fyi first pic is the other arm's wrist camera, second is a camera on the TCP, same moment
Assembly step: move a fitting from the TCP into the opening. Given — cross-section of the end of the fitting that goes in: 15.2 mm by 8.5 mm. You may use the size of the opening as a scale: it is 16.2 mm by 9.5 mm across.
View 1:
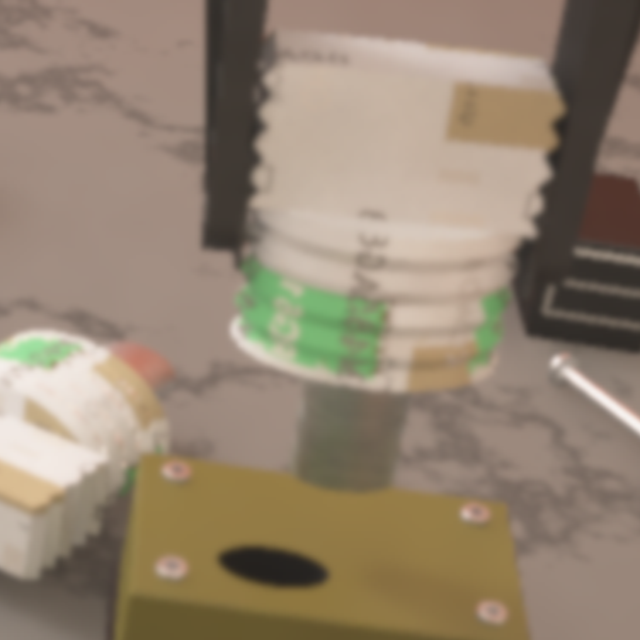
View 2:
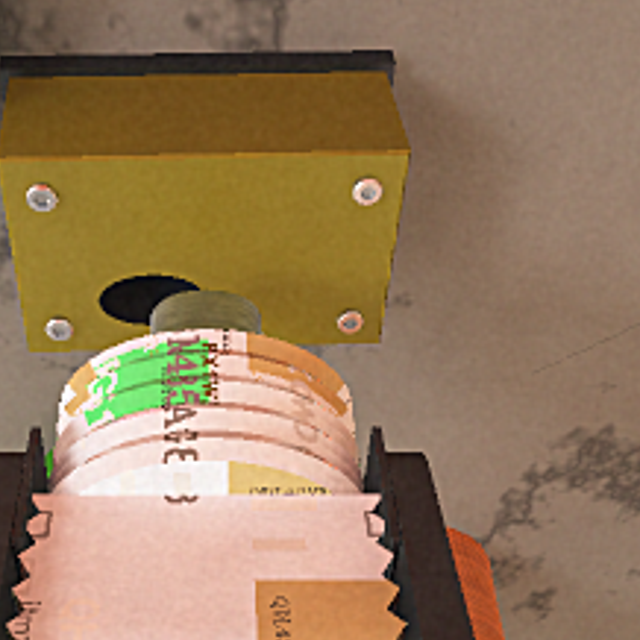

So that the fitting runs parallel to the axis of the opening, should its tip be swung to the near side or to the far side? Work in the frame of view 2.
near side
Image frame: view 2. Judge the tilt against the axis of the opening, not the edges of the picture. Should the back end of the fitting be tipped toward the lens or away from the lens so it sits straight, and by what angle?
Away from the lens, 4°
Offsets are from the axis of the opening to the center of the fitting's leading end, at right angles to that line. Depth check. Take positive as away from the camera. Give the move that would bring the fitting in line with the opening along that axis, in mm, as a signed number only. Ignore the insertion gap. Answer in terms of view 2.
+6.8
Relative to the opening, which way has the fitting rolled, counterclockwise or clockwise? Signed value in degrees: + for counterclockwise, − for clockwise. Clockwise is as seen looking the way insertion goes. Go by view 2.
0
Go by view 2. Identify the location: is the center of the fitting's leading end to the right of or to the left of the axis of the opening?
right
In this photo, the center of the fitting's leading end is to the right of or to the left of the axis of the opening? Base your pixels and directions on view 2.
right
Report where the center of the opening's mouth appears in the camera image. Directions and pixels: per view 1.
x=273, y=566
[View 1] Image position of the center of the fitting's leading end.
x=341, y=476
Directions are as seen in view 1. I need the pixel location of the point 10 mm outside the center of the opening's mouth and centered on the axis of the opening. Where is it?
x=285, y=510
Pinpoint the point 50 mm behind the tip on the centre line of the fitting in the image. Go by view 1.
x=397, y=149
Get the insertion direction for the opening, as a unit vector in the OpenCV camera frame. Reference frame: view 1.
[-0.13, 0.84, 0.53]
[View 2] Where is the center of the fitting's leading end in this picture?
x=206, y=314
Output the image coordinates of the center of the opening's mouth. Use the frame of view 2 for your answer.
x=152, y=300
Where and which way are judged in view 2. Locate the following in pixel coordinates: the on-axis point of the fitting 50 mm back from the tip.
x=206, y=589
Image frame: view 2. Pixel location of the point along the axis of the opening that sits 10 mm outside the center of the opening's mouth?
x=153, y=343
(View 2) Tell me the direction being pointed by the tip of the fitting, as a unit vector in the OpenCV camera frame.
[-0.01, -0.71, 0.71]
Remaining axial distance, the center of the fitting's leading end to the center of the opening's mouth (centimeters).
1.22 cm
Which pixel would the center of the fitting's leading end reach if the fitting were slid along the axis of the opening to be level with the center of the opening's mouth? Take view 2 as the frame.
x=202, y=261
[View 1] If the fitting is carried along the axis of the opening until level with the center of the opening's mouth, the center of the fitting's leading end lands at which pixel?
x=325, y=544
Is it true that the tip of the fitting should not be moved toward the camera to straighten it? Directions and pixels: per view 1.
Yes
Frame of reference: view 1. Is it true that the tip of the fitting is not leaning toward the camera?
No
